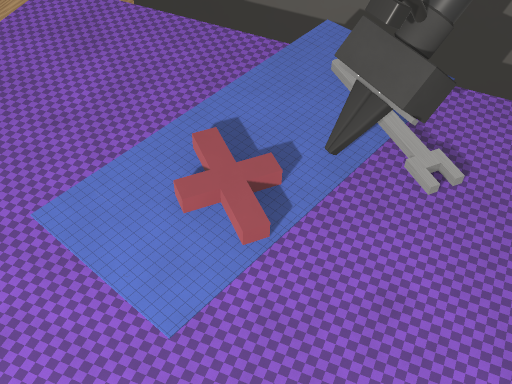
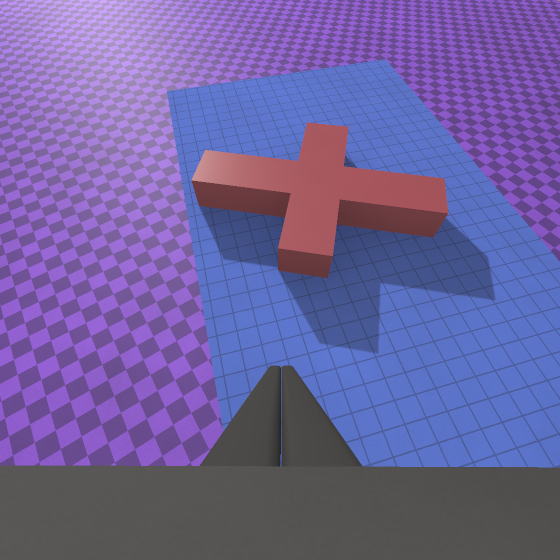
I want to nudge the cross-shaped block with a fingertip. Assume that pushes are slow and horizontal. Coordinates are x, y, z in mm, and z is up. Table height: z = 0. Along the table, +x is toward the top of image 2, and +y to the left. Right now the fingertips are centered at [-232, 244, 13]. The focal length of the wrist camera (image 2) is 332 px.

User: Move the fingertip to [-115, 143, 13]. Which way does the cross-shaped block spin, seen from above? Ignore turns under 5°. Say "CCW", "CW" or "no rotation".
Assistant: CCW

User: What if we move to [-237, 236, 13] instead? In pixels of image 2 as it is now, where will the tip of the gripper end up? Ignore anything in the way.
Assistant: [298, 388]

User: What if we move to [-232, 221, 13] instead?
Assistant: [331, 378]
